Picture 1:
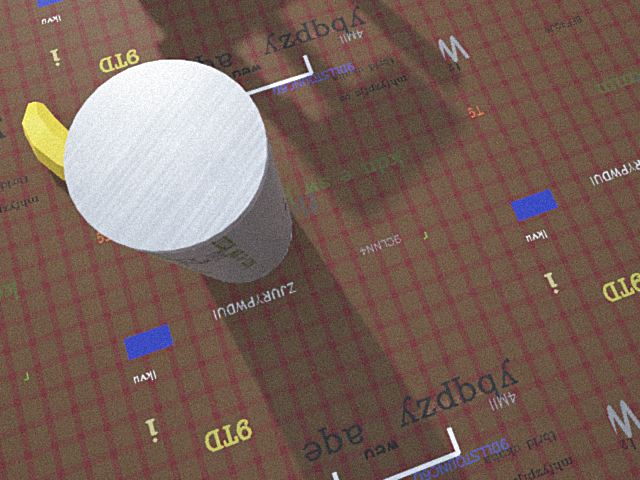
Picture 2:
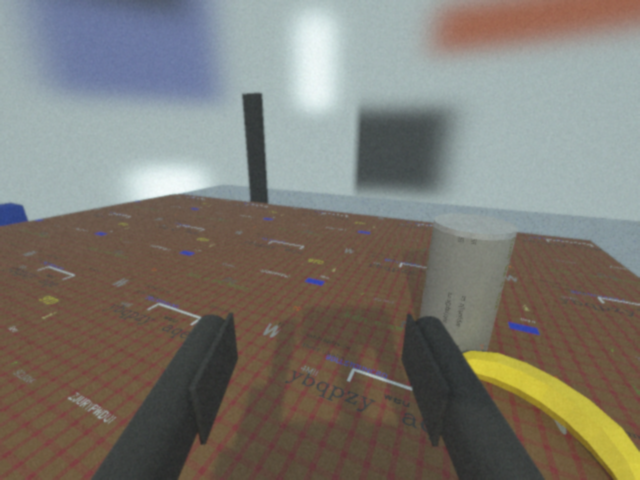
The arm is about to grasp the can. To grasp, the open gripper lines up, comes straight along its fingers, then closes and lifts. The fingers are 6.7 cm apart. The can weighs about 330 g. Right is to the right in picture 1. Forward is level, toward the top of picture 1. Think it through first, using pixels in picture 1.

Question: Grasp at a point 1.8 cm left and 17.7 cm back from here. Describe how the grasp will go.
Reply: Open fingertips: [29, 147] and [181, 25]
Their height above the table: 11.7 cm
Way in: clear.
Between the pads: nothing. They close 0.3 cm short of it.
Answer: The fingers miss it, and close on air.
